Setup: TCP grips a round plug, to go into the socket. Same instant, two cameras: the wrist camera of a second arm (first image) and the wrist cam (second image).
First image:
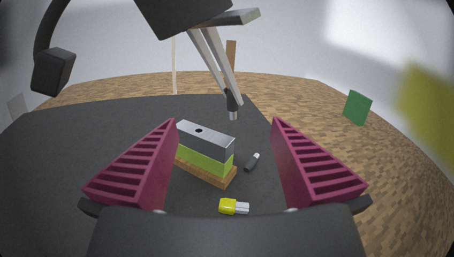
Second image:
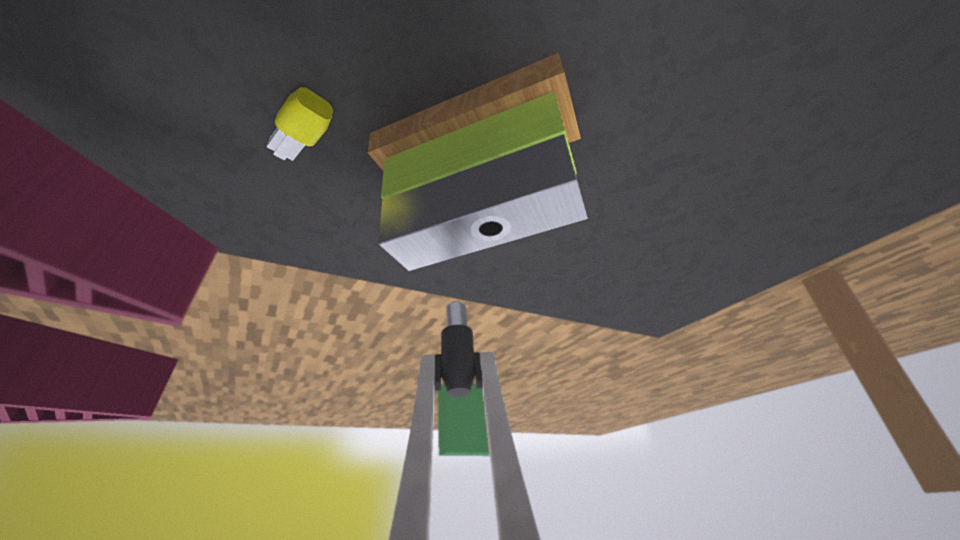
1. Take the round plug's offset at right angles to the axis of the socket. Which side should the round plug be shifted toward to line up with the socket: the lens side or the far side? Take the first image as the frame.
the lens side

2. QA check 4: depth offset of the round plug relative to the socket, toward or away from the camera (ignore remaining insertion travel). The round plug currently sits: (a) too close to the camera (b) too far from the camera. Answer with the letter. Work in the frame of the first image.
b

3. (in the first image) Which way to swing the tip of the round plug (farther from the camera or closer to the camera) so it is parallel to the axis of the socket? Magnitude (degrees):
4 degrees closer

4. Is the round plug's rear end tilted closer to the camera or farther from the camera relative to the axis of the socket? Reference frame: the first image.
Closer

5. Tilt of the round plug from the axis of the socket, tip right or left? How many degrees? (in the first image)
6 degrees right

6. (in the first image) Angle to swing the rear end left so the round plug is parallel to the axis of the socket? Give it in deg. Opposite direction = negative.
-6
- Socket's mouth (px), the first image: (198, 130)
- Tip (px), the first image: (232, 119)
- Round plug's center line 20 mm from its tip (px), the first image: (232, 104)
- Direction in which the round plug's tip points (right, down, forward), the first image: [0.04, 0.82, 0.58]
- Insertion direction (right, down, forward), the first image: [-0.06, 0.85, 0.52]
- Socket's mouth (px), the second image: (490, 228)
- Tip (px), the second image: (455, 305)
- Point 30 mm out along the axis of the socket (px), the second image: (497, 299)
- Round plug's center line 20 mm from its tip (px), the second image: (457, 345)
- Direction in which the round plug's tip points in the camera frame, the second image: [-0.07, -0.77, 0.63]
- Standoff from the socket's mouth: 12 mm
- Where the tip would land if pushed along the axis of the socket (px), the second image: (455, 283)
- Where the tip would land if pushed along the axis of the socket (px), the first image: (232, 127)
